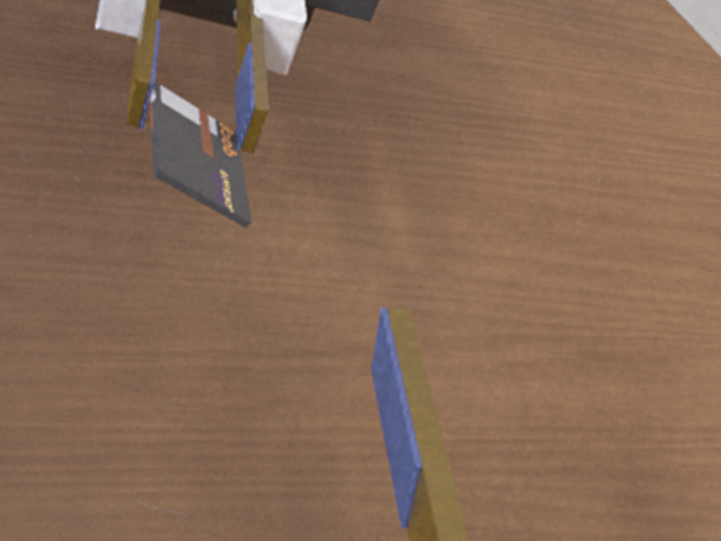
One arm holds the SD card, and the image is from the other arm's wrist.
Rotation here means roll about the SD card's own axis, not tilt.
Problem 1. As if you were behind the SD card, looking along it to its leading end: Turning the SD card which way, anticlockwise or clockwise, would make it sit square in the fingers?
Clockwise
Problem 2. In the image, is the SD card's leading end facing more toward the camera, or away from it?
Toward
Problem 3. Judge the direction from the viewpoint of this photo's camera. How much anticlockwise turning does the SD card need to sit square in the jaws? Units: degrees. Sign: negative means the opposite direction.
23
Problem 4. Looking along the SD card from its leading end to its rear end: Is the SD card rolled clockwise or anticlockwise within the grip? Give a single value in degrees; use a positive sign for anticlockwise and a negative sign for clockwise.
-23
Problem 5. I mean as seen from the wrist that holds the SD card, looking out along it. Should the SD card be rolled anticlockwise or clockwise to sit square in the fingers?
Clockwise
